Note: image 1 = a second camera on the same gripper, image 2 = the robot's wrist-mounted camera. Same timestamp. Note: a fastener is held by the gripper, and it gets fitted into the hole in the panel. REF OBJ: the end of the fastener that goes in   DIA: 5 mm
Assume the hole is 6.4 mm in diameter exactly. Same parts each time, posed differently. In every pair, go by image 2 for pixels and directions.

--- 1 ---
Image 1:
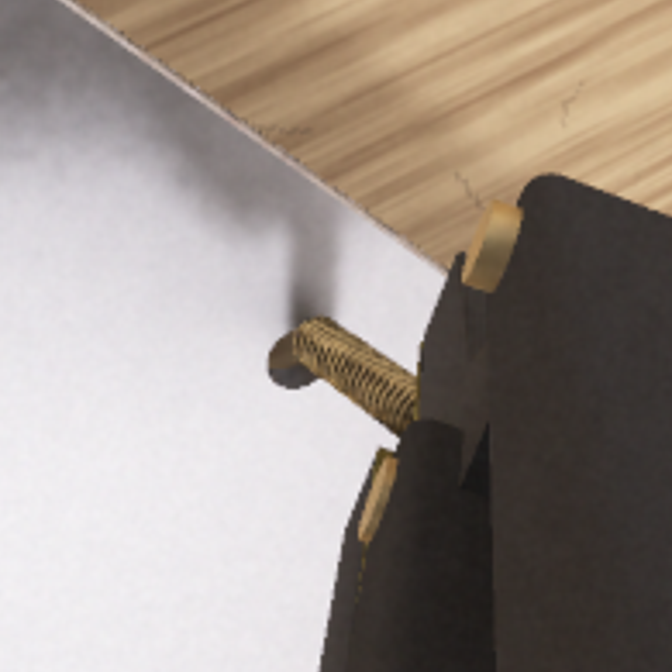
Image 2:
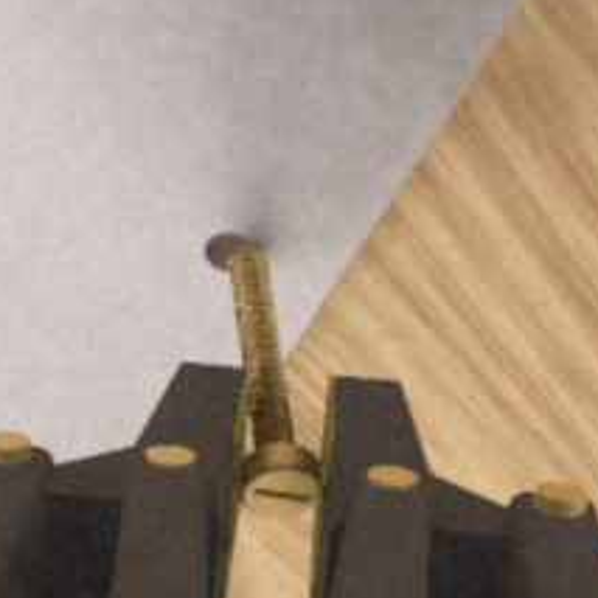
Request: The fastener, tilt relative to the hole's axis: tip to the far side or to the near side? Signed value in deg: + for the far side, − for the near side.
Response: 0

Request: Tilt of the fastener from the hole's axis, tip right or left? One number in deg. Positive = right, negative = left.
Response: -11

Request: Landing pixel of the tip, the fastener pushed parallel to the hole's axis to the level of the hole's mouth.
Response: (248, 256)

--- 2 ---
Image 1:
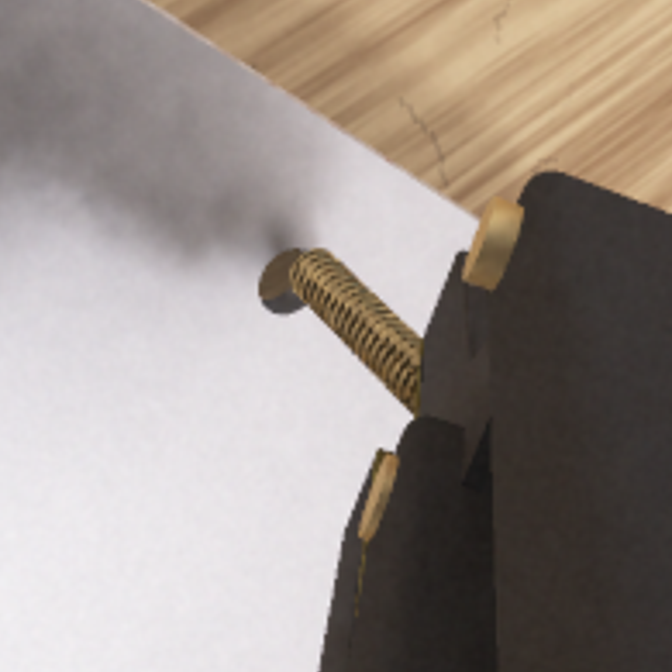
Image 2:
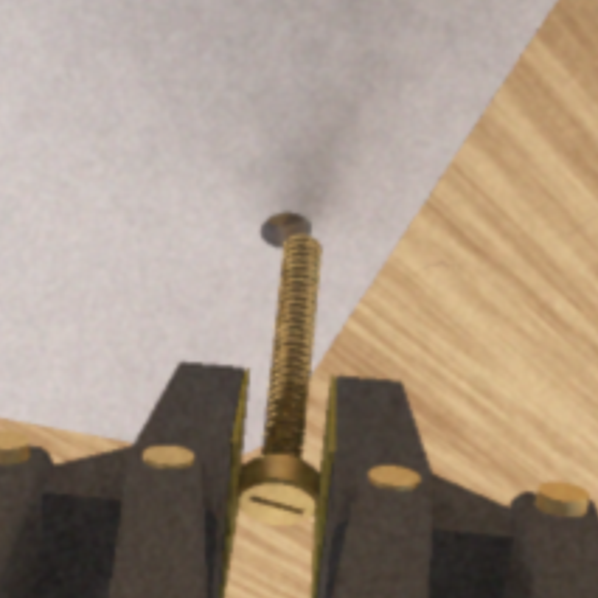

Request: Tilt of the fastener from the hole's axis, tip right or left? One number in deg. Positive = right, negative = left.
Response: +6

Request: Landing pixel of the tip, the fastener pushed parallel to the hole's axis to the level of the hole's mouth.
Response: (302, 232)

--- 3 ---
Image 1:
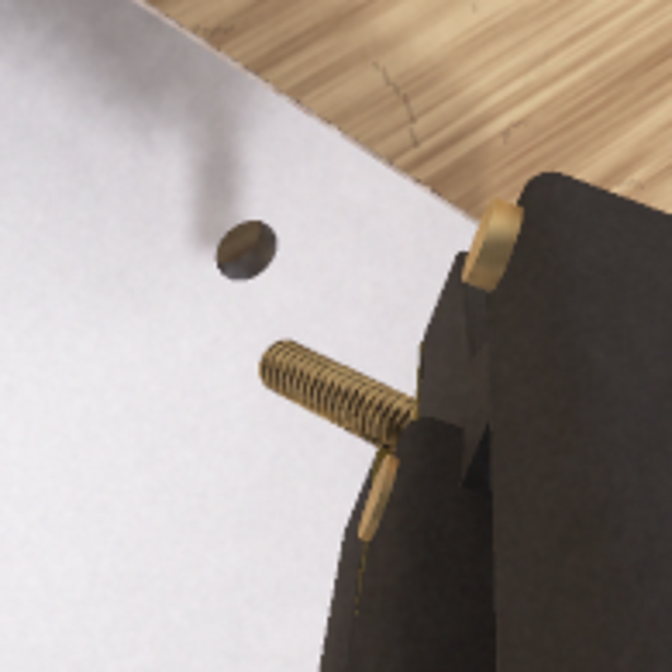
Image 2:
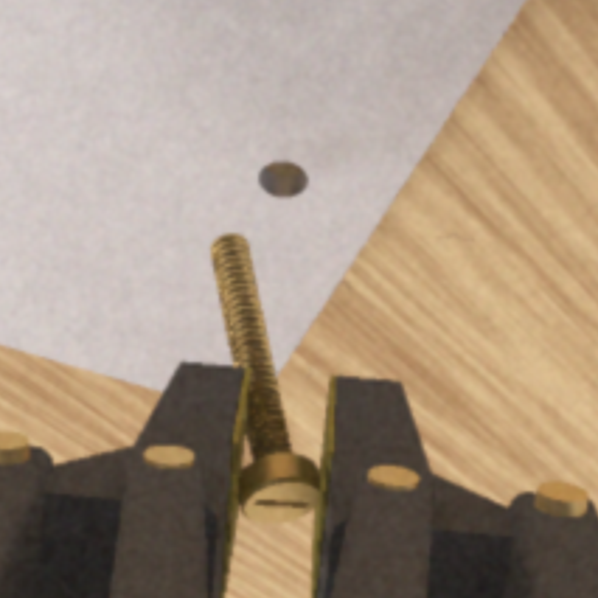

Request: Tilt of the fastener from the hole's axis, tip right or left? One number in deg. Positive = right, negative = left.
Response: -15

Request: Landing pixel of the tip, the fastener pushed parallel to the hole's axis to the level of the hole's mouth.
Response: (237, 176)

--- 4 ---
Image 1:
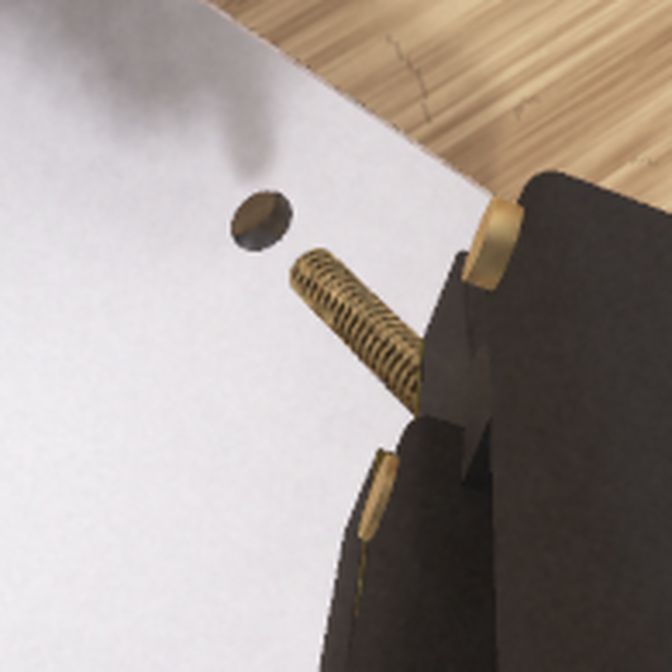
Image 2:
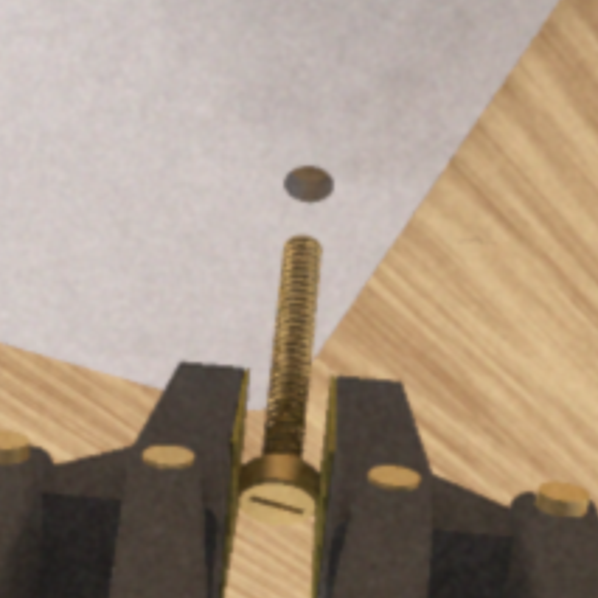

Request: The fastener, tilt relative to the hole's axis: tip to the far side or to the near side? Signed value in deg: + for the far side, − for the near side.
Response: 0

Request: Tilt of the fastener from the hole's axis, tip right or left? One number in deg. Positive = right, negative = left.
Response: 0

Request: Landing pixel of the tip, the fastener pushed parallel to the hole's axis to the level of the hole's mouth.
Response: (309, 184)

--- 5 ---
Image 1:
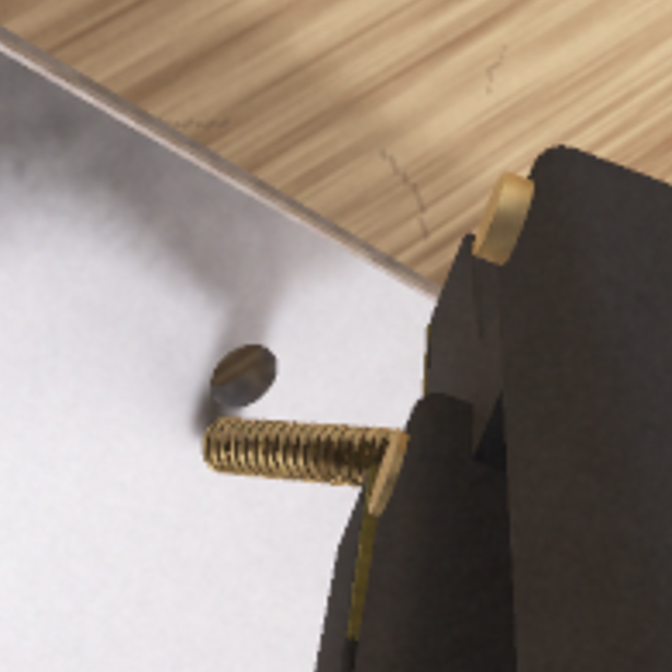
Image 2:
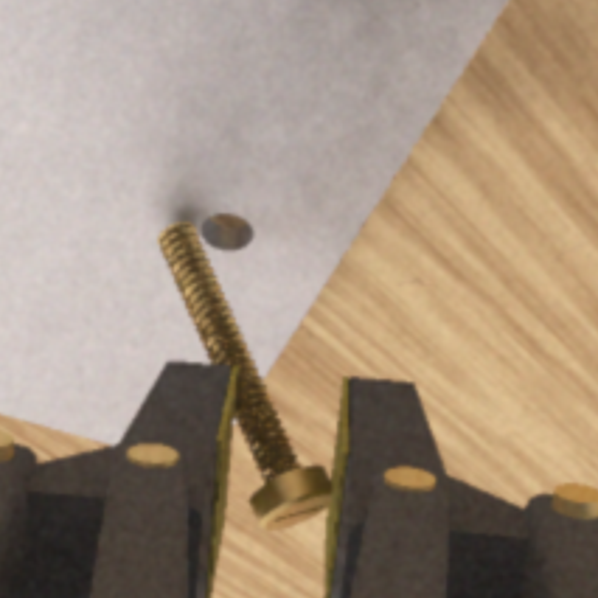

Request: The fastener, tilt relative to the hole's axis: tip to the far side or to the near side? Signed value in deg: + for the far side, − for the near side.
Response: -12

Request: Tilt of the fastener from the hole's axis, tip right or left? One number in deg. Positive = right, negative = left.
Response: -30

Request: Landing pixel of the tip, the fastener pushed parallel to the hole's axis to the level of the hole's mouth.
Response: (176, 224)
